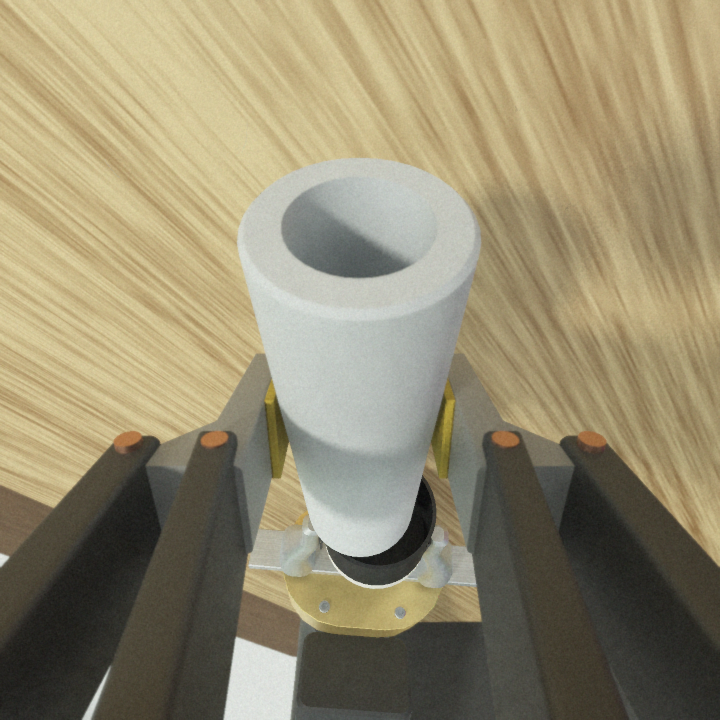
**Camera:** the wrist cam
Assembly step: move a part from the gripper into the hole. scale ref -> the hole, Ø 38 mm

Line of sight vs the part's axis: 19°
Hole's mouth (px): x=378, y=507
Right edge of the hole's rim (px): x=432, y=512
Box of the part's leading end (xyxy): [308, 454, 412, 556]
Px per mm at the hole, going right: 2.9

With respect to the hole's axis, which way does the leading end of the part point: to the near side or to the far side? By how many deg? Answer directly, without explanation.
Near side, 1°

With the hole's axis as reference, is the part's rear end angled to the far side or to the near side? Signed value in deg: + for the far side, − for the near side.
+1
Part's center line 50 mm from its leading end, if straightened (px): x=361, y=439
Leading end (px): x=360, y=502
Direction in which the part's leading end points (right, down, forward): [0.00, 0.59, 0.81]

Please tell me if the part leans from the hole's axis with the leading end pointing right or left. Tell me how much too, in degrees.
Right, 1°

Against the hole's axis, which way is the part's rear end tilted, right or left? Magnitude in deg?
Left, 1°
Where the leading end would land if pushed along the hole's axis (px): x=360, y=503
